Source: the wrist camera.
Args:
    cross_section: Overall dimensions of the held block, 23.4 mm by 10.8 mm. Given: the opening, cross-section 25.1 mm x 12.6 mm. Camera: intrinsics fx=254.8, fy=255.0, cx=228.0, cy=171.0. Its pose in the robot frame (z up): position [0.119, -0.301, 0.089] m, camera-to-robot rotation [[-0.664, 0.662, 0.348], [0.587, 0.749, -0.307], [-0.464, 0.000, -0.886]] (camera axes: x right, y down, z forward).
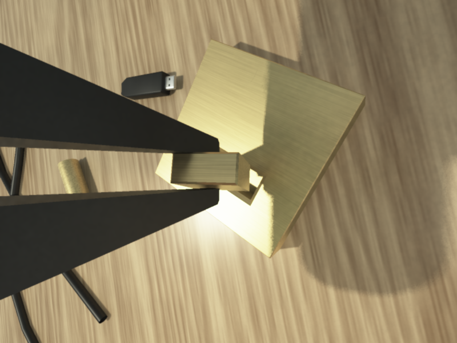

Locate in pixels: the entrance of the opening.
[233, 175]
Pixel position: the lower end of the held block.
[222, 177]
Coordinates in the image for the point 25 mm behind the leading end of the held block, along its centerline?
[204, 168]
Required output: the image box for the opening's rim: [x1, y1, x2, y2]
[208, 151, 261, 200]
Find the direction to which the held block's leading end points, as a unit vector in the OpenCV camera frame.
[0.23, 0.15, 0.96]
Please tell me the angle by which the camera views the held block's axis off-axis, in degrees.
16.1°
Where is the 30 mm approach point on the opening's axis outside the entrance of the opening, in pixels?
[197, 176]
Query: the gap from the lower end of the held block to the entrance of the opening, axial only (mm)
12.7 mm
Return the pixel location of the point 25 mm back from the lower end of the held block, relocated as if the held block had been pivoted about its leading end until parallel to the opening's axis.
[187, 179]
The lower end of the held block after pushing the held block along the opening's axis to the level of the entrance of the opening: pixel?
[235, 177]
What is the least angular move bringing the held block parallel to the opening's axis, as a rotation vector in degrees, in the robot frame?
[3, 16, 0]
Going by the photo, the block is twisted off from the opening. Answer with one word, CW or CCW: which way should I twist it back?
CW
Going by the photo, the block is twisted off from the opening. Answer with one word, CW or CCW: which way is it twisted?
CCW
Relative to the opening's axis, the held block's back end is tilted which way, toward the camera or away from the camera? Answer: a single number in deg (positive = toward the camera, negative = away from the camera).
14.7
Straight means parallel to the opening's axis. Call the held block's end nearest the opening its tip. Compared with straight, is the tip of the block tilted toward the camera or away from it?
The tip is tilted 14.7° away from the camera.
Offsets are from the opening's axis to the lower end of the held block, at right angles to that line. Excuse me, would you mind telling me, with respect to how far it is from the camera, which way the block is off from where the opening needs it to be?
Too near the camera
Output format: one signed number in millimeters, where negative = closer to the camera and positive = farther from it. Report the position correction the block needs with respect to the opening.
1.2
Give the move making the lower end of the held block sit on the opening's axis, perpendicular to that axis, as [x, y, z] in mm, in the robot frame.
[0.3, -1.6, 0.0]
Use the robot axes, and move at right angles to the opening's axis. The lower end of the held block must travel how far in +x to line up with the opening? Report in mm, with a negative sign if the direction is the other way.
0.3
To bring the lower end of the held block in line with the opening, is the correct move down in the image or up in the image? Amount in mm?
up, 1.0 mm
